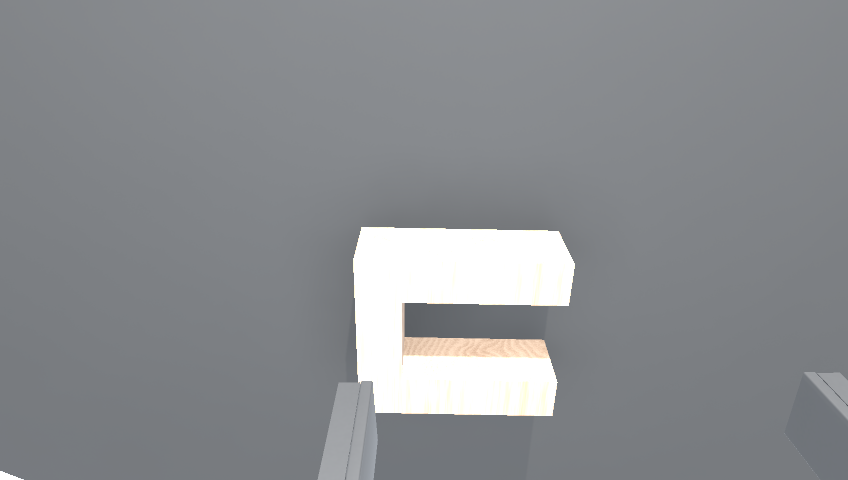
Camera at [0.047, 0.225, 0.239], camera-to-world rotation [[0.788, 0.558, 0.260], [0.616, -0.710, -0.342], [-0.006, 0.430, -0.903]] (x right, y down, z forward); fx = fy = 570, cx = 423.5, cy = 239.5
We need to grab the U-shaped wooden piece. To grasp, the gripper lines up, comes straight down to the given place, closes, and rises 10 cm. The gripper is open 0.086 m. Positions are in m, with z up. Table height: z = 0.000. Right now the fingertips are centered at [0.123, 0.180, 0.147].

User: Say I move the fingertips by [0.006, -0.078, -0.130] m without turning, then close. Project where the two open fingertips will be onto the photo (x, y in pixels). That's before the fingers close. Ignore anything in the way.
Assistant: [309, 323] and [495, 318]

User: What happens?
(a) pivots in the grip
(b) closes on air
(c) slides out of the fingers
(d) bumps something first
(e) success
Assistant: e

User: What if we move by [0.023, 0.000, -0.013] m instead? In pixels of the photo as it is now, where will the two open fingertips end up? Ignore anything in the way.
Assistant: [458, 419] and [821, 412]

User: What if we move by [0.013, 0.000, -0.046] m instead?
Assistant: [424, 318] and [726, 312]

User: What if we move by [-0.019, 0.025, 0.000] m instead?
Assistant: [373, 277] and [844, 266]

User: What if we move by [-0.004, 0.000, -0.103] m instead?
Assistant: [390, 211] and [624, 205]

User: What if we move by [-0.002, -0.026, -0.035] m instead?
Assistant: [324, 376] and [635, 370]
